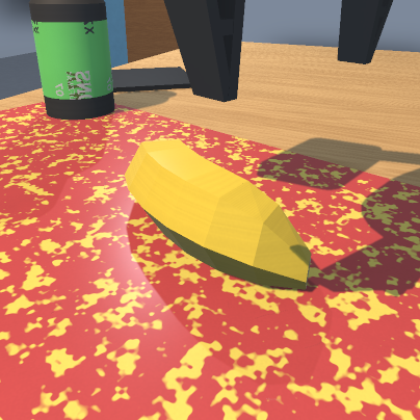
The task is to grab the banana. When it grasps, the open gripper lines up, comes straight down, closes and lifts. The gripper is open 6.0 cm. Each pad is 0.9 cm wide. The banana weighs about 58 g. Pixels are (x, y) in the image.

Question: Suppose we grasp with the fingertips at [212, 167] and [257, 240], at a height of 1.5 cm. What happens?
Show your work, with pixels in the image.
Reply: Way in: a finger hits the banana at [246, 213].
Answer: A finger hits the banana on the way in.
